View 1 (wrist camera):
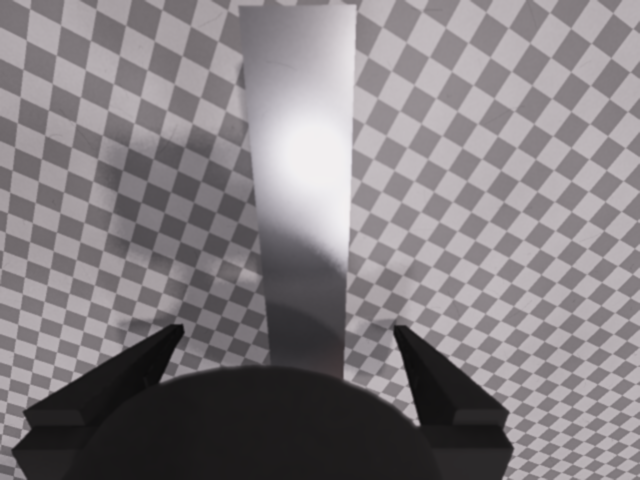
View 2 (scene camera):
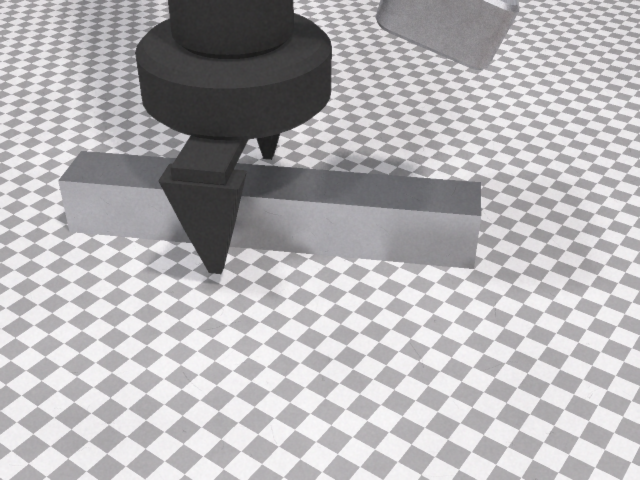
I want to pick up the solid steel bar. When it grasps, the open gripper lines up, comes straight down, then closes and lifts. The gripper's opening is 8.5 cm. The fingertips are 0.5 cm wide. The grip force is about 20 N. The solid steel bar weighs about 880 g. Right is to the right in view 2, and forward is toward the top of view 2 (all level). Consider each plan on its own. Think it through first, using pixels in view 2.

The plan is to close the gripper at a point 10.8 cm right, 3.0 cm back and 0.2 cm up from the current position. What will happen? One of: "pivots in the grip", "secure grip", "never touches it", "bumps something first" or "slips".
Open fingertips: (506, 314) and (504, 190)
Their height above the table: 0.8 cm
Way in: clear.
Between the pads: nothing. They close 0.9 cm to the side of it.
Answer: never touches it

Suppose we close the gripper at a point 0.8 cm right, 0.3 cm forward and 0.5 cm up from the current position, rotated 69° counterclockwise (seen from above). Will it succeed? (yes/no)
Open fingertips: (186, 168) and (347, 223)
Their height above the table: 1.1 cm
Way in: a finger hits the solid steel bar at (352, 191).
Answer: no

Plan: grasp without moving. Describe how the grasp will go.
Open fingertips: (218, 267) and (267, 159)
Their height above the table: 0.6 cm
Way in: clear.
The fingers overlap it by 2.0 cm from their tips.
Width at the pads: 2.4 cm
Once gripped, the pads press on it head-on.
Weight: about 880 g
Center of mass: (270, 207), 1.3 cm horizontally from the middle of where it's gripped
The pads can hold that.
Answer: It's held firmly, and lifts cleanly.

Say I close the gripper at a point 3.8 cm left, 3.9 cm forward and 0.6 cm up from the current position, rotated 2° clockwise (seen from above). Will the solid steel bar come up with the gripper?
Open fingertips: (136, 200) and (200, 111)
Their height above the table: 1.2 cm
Way in: a finger hits the solid steel bar at (135, 174).
Answer: No.
